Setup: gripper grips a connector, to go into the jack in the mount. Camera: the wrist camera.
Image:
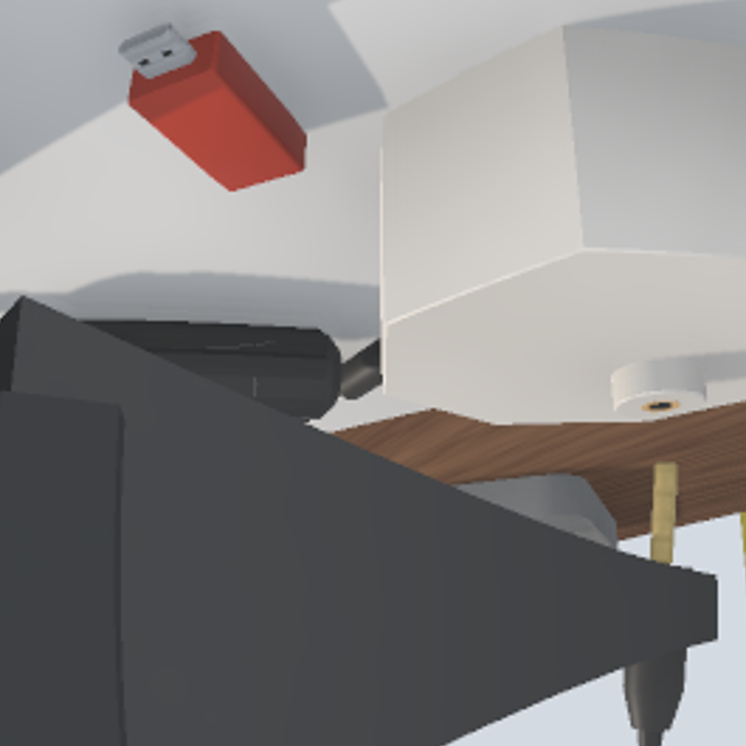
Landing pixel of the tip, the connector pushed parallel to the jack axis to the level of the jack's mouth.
(660, 406)

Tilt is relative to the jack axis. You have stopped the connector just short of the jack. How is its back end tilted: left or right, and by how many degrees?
Left, 9°

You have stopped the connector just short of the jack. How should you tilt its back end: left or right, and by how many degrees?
Right, 9°

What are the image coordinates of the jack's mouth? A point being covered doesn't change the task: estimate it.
(660, 406)

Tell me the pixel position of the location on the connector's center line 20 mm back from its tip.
(660, 577)

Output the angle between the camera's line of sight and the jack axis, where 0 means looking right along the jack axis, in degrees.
74

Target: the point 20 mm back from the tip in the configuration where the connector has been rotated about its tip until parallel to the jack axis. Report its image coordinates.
(677, 576)

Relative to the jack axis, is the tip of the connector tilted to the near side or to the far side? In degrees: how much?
5° to the near side

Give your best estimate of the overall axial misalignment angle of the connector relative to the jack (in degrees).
10
